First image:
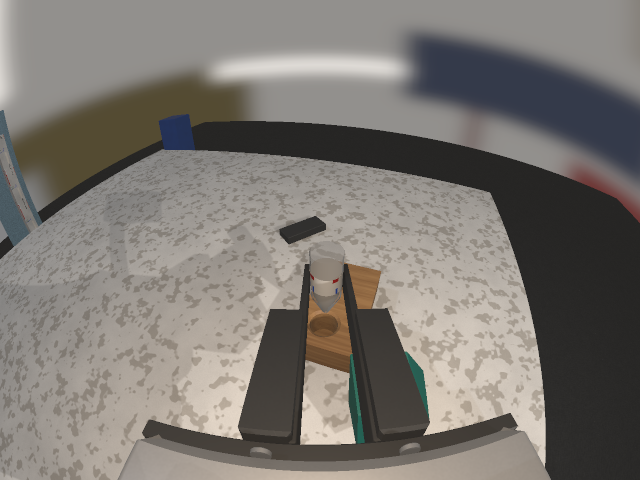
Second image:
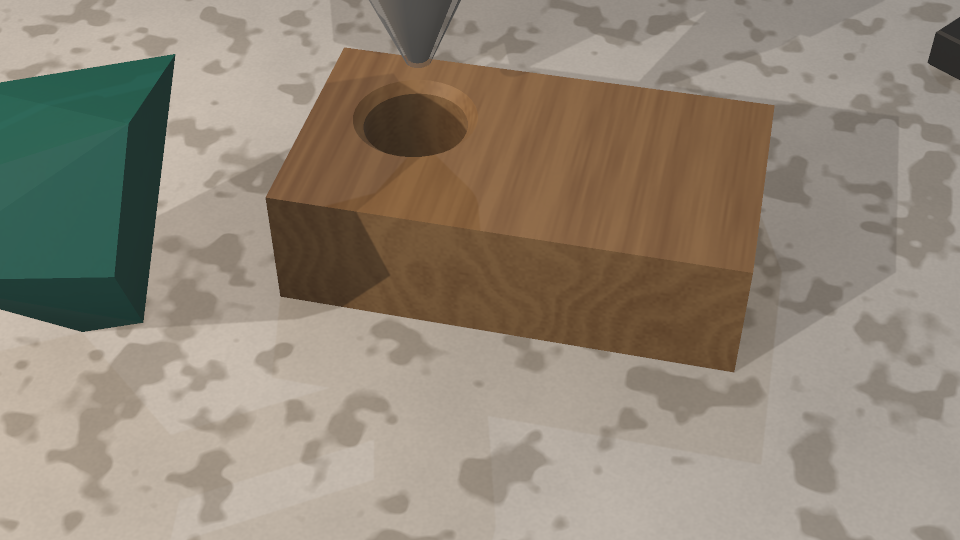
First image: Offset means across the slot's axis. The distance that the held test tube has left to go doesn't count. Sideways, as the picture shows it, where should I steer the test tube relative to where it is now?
Further left

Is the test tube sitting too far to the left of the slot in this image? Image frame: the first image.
No

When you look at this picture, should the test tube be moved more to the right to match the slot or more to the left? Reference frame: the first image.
left

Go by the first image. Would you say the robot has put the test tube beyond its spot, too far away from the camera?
Yes
